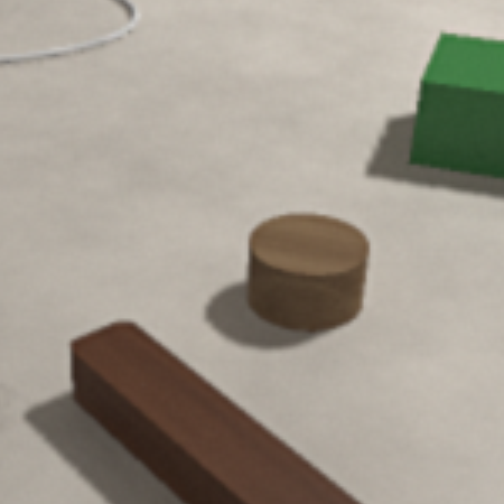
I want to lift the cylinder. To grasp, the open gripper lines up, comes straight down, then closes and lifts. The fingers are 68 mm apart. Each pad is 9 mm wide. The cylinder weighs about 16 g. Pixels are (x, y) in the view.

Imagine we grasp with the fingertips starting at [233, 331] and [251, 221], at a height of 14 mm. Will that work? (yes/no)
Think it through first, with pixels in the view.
Way in: clear.
The fingers overlap it by 8 mm from their tips.
They only catch its edge, so the first finger pushes it aside.
Answer: no
